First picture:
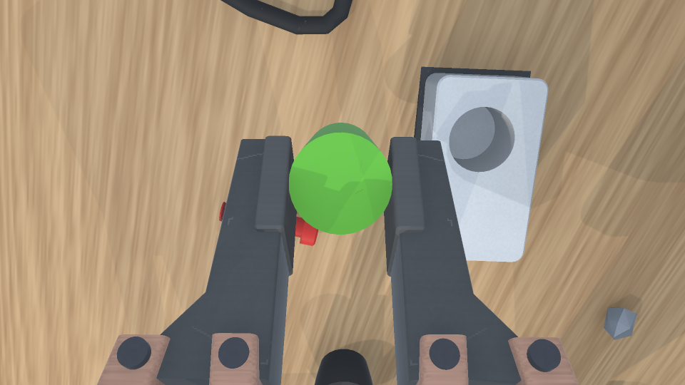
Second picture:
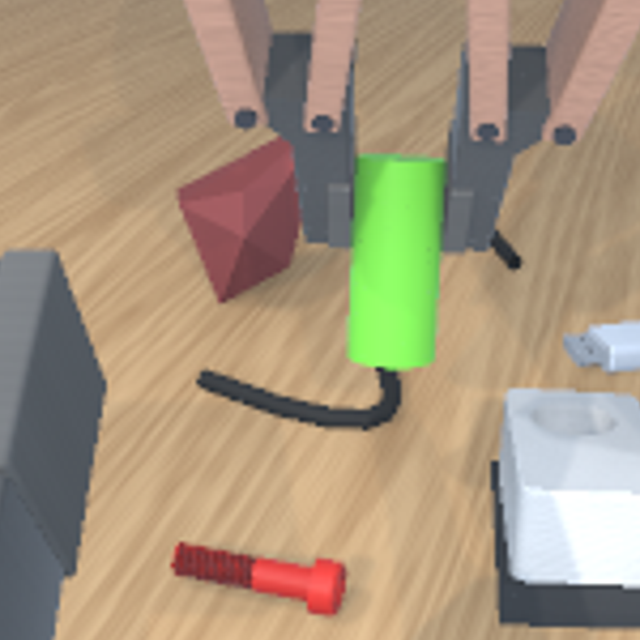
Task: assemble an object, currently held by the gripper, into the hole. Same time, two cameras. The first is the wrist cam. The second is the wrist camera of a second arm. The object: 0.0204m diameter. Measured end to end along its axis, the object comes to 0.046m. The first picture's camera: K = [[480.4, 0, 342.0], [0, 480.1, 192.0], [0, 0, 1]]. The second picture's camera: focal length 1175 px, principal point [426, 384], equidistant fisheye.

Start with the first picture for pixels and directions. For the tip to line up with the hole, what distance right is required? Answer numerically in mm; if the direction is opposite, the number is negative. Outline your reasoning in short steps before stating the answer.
Tip at [340, 157], hole at [481, 140]
Gap along the axis ≈ 14.6 mm
Pushed straight in, it lands at [340, 148]
Its miss has a component of 140.6 px left
Scale that way ≈ 3.13 px/mm
Offset = 140.6 / 3.13 = 44.9 mm
=> 44.9
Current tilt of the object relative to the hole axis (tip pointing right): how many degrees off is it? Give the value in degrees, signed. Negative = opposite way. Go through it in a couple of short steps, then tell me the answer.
Tip at [340, 157]
30 mm back along its center line: [340, 172]
If it were straight, that would be at [340, 183]
The difference has a component of 0.0 px right
At about 4.35 px/mm, that's 0.0 / 4.35 = 0.0 mm
Its tail end leans asin(0.0 / 30) = 0° that way
=> 0
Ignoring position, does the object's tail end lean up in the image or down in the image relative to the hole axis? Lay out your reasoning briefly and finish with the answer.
Tip at [340, 157]
30 mm back along its center line: [340, 172]
If it were straight, that would be at [340, 183]
The difference has a component of 11.1 px up in the image
At about 4.22 px/mm, that's 11.1 / 4.22 = 2.6 mm
Its tail end leans asin(2.6 / 30) = 5° that way, so its tip points down in the image
=> Up
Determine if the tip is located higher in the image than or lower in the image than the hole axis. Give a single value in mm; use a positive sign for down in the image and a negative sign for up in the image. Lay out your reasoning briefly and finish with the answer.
Tip at [340, 157], hole at [481, 140]
Gap along the axis ≈ 14.6 mm
Pushed straight in, it lands at [340, 148]
Its miss has a component of 8.7 px down in the image
Scale that way ≈ 3.1 px/mm
Offset = 8.7 / 3.1 = 2.8 mm
=> 2.8
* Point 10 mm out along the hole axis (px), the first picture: [491, 145]
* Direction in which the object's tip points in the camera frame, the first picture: [0.00, -0.18, 0.98]
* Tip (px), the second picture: [390, 357]
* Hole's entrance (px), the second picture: [573, 418]
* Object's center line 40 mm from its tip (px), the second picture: [399, 185]
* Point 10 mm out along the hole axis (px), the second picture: [577, 379]
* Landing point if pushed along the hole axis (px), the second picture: [388, 415]
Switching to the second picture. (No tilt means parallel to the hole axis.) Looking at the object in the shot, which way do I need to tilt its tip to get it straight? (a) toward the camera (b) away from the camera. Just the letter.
b
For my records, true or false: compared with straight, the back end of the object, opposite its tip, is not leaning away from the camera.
False
